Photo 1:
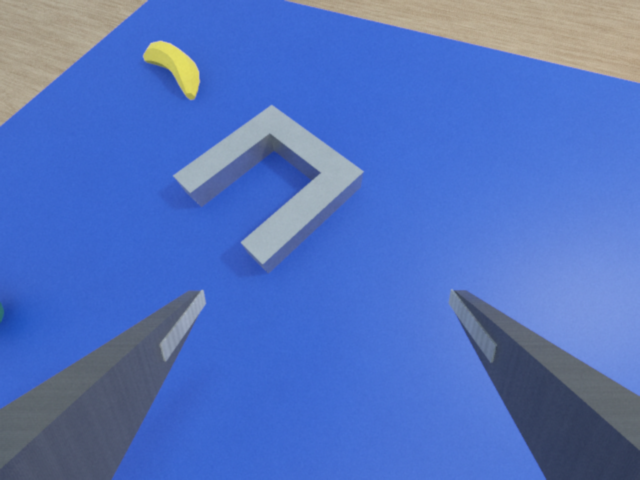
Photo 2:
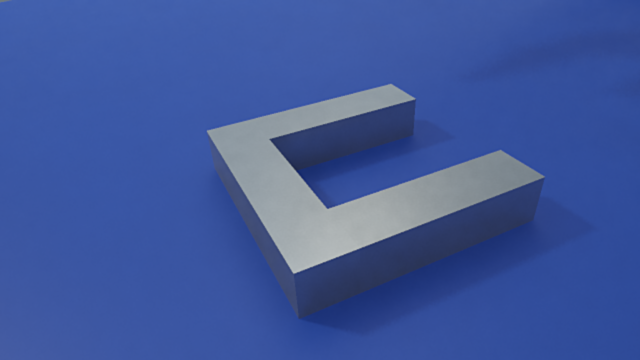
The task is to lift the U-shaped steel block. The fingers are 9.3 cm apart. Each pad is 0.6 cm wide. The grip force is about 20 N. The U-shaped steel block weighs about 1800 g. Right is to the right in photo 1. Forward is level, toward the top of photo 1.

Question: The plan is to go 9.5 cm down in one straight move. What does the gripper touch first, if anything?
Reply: Nothing
